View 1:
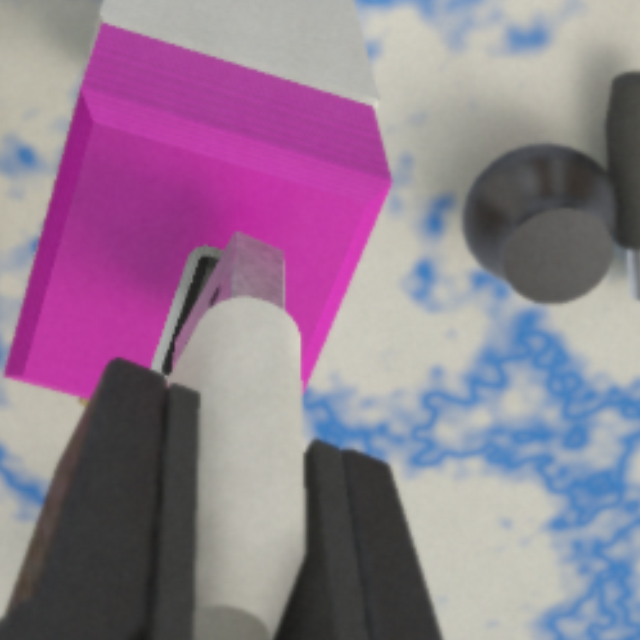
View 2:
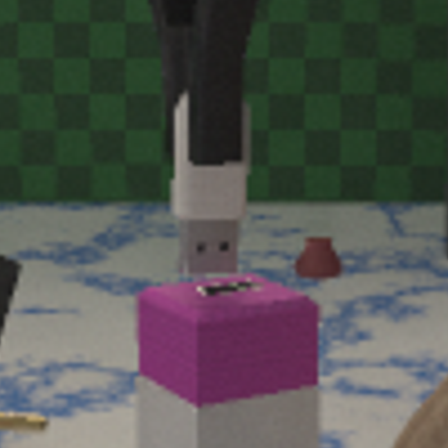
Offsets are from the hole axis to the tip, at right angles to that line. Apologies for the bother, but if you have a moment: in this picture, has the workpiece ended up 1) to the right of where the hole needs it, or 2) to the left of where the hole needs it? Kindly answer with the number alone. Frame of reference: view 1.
1
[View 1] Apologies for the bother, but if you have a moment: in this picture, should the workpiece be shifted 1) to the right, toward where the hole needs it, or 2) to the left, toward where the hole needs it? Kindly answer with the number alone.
2
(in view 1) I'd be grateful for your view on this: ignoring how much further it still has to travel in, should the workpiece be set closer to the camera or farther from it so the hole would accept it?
farther
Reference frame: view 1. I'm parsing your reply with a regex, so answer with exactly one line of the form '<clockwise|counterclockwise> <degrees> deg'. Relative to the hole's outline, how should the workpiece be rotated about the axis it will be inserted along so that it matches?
counterclockwise 8 deg
